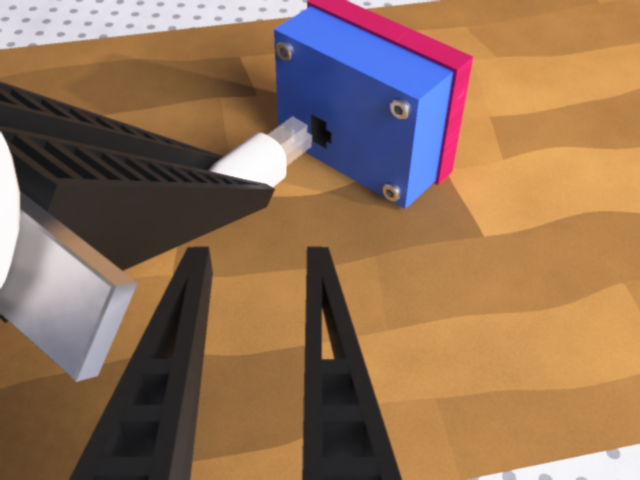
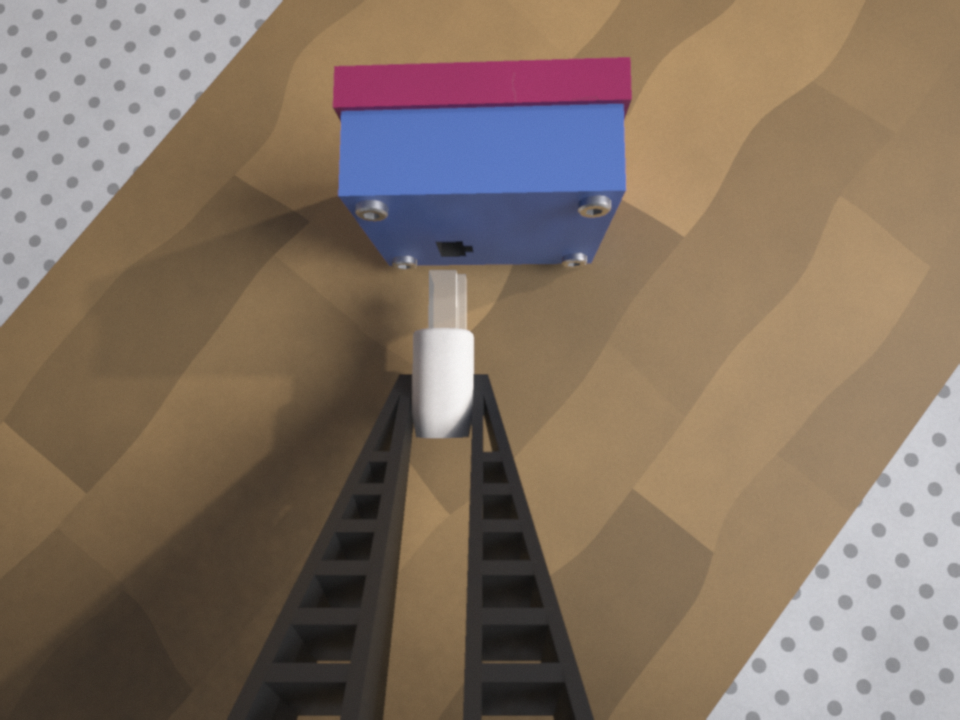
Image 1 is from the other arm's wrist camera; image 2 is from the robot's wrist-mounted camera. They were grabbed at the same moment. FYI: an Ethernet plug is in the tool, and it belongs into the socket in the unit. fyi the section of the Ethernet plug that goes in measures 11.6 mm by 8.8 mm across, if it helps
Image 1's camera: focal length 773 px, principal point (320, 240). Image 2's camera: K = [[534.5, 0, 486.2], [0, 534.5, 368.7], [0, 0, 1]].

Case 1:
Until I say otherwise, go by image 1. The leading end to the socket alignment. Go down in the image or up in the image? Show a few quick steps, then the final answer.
Leading end at (300, 133), socket at (318, 131)
Gap along the axis ≈ 8.5 mm
Pushed straight in, it lands at (316, 121)
Its miss has a component of 10.0 px up in the image
Scale that way ≈ 2.88 px/mm
Offset = 10.0 / 2.88 = 3.5 mm
So: Down
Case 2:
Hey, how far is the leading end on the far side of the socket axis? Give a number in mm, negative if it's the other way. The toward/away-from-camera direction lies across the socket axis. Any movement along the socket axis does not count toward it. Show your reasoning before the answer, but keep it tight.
Image 1: leading end at (300, 133), socket at (318, 131)
Image 2: leading end at (444, 276), socket at (451, 249)
Let g be the gap along the axis, d the offset away from image 1's camera, and s the offset downward in image 1
s ≈ -3.5 mm
In image 1 it looks 5.4 mm out along the axis: 0.81 g + 0.59 d = 5.4
In image 2 it looks -1.7 mm across the axis (right is positive): -0.52 d + 0.85 s = -1.7
Solving: g = 8.5 mm, d = -2.5 mm
So: -2.5
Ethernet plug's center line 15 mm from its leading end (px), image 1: (270, 155)
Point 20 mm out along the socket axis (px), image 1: (280, 160)
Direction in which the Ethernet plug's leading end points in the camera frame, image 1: [0.64, -0.57, 0.52]
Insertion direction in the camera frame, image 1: [0.64, -0.57, 0.52]
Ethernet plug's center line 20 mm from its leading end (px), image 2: (443, 354)
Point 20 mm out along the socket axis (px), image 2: (450, 323)
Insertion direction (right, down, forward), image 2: [0.00, -0.99, 0.12]
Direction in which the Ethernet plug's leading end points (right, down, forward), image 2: [0.00, -0.99, 0.12]
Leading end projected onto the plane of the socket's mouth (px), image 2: (444, 244)
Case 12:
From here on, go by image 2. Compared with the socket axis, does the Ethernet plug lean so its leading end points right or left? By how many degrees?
0°
